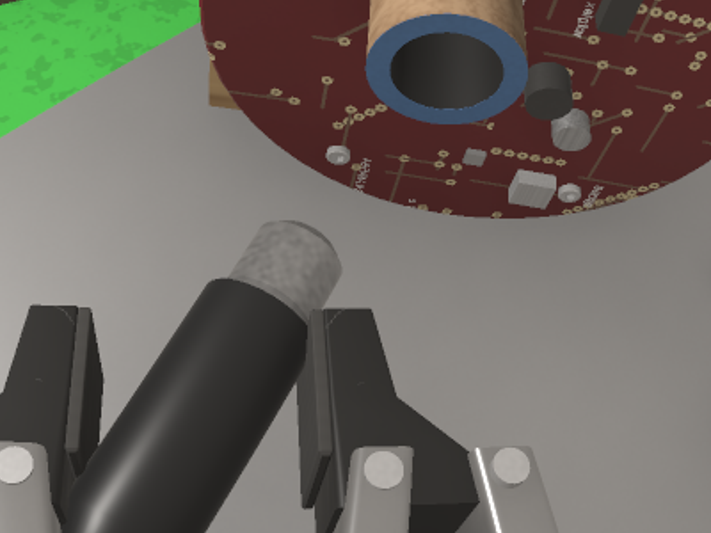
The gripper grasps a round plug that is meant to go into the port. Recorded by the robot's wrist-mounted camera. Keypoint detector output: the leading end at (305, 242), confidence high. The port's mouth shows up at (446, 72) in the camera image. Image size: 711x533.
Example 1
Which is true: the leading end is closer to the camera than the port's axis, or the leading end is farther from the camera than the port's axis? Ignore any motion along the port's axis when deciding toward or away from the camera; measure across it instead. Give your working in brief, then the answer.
Leading end at (305, 242), port at (446, 72)
Gap along the axis ≈ 9.6 mm
Pushed straight in, it lands at (313, 187)
Its miss has a component of 125.0 px farther from the camera
Scale that way ≈ 4.56 px/mm
Offset = 125.0 / 4.56 = 27.4 mm
Answer: Farther
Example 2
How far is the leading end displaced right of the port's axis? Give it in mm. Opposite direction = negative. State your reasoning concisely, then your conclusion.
Leading end at (305, 242), port at (446, 72)
Gap along the axis ≈ 9.6 mm
Pushed straight in, it lands at (313, 187)
Its miss has a component of 124.3 px left
Scale that way ≈ 7.38 px/mm
Offset = 124.3 / 7.38 = 16.8 mm
Answer: -16.8
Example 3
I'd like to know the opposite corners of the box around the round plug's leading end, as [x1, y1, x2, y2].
[277, 220, 335, 264]
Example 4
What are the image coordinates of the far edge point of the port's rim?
(441, 109)
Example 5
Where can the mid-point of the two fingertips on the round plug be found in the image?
(200, 345)
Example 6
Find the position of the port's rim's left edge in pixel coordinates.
(389, 67)
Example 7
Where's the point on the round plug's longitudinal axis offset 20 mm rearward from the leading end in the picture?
(237, 354)
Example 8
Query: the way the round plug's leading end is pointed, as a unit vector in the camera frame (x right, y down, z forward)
[0.53, -0.74, 0.41]
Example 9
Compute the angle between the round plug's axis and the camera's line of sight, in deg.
60
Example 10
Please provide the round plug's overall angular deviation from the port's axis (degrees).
20
